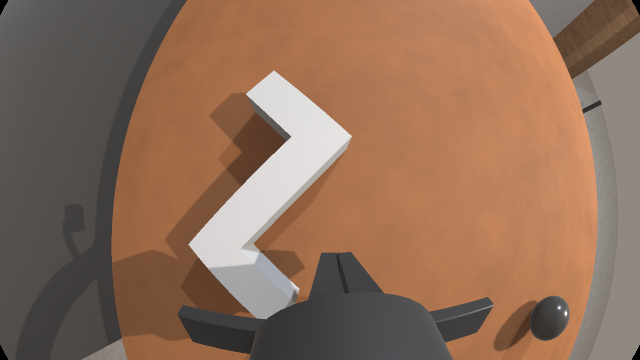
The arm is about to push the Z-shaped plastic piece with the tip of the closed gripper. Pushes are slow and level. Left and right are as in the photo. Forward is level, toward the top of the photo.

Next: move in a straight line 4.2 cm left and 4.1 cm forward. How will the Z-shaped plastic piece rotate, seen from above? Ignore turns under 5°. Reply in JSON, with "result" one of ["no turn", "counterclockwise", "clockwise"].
{"result": "no turn"}

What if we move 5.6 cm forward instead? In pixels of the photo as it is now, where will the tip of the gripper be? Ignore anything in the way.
(335, 158)

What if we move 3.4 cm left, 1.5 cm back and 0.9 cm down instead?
(276, 281)

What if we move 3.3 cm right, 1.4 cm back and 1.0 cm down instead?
(387, 277)
